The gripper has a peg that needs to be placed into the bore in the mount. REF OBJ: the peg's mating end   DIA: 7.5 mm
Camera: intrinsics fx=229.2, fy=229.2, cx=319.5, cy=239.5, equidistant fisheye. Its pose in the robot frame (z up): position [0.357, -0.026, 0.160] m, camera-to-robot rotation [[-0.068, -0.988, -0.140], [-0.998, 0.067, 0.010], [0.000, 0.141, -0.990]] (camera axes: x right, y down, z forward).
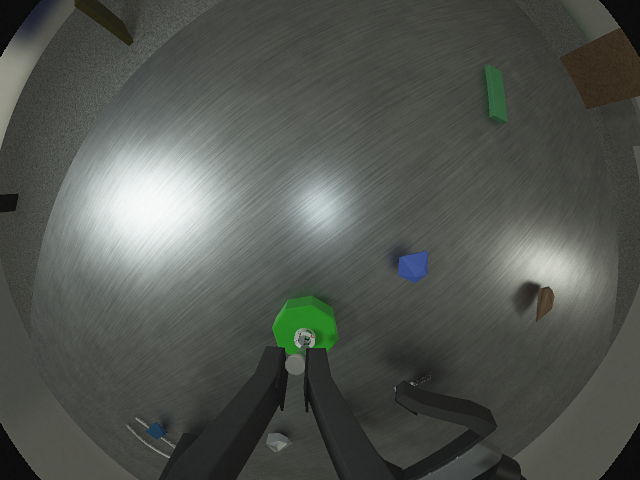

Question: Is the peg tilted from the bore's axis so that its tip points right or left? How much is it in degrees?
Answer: 8° right
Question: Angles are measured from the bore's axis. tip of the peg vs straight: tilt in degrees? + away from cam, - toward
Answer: +20°
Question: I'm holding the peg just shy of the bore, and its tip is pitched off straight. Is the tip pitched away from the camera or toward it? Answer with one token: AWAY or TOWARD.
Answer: AWAY
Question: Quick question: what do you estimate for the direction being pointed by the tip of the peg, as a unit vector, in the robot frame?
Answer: [-0.35, -0.08, -0.93]
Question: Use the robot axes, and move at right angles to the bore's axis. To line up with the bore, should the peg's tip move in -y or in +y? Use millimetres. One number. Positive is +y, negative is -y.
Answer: 1.3
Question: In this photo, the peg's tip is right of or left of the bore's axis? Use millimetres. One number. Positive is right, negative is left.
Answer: 1.2
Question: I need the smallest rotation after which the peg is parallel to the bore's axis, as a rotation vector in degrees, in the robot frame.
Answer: [4, -21, 0]
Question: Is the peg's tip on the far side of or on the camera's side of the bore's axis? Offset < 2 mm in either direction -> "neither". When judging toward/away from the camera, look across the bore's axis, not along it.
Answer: neither
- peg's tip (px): (305, 350)
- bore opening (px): (304, 340)
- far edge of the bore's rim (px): (304, 346)
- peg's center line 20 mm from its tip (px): (299, 359)
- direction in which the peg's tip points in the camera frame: [0.10, 0.21, 0.97]
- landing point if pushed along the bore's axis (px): (306, 340)
